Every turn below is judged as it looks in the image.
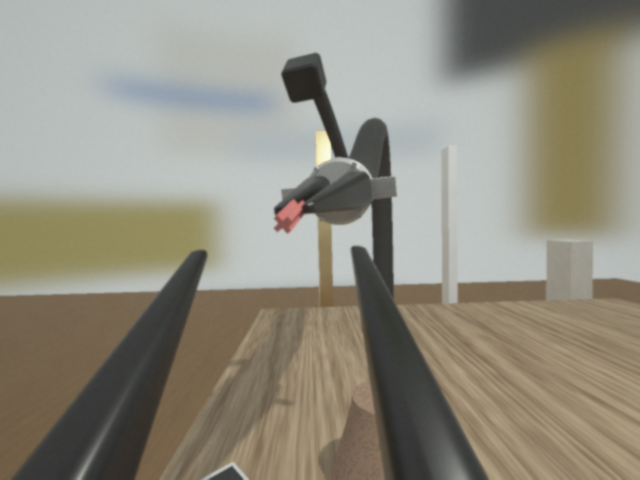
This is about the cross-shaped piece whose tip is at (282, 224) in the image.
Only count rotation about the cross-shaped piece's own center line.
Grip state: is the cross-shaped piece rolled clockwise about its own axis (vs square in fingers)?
No
